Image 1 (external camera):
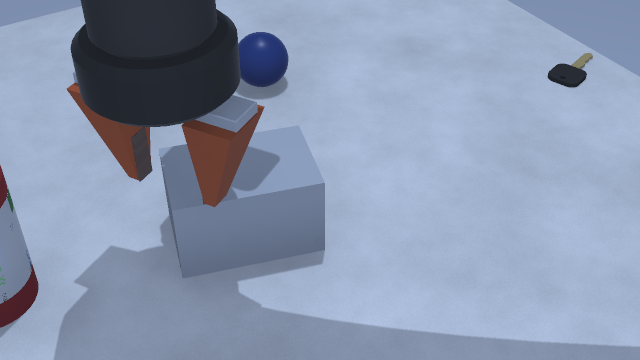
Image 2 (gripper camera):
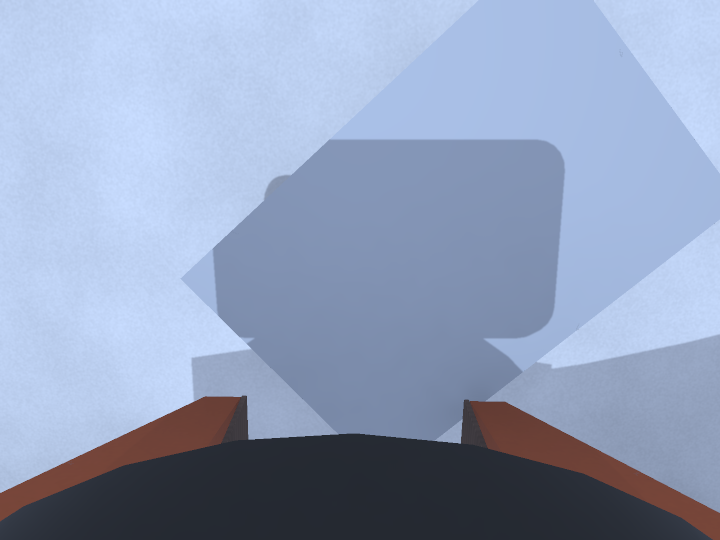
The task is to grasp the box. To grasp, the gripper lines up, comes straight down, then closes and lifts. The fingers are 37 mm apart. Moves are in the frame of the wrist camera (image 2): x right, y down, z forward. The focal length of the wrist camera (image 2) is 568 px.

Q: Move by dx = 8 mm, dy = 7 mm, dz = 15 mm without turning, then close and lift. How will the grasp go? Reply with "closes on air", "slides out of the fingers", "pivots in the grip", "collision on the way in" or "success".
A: slides out of the fingers
